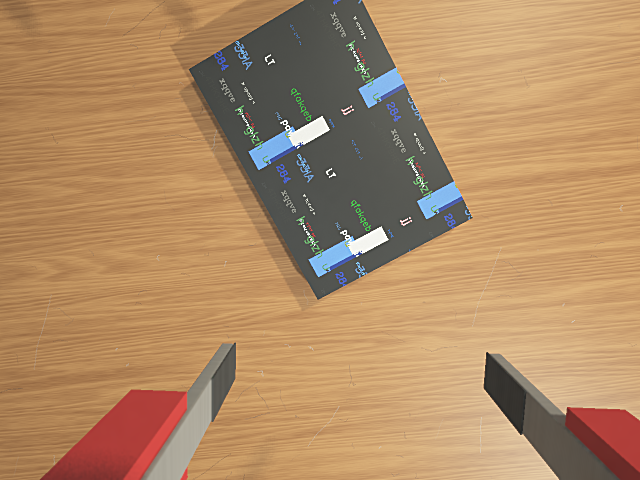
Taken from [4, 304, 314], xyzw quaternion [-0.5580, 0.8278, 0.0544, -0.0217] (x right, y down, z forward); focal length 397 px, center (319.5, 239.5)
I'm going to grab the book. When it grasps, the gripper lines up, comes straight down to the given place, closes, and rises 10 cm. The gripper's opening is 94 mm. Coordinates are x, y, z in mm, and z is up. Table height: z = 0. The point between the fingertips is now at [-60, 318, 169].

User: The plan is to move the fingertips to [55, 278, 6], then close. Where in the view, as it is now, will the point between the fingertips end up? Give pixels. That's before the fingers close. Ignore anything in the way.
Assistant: [337, 117]

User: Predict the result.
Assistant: A finger hits the book on the way in.

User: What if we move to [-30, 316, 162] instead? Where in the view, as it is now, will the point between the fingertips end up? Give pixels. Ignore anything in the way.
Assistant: [334, 287]

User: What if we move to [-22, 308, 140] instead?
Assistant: [345, 252]

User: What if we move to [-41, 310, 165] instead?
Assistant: [361, 309]

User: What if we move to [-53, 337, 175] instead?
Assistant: [305, 374]
